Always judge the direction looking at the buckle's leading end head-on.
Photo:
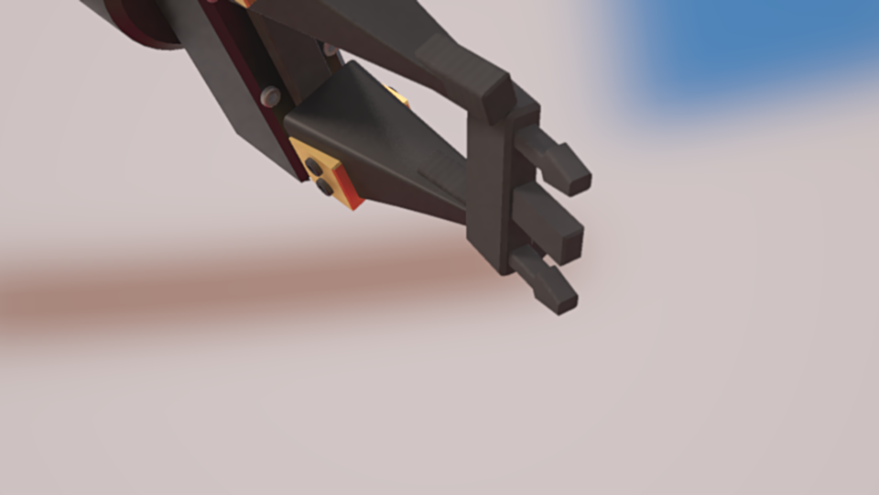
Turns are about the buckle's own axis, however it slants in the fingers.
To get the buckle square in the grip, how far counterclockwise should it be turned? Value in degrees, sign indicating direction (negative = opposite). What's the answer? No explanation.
+17
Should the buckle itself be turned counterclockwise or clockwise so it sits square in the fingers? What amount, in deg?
Counterclockwise, 17°
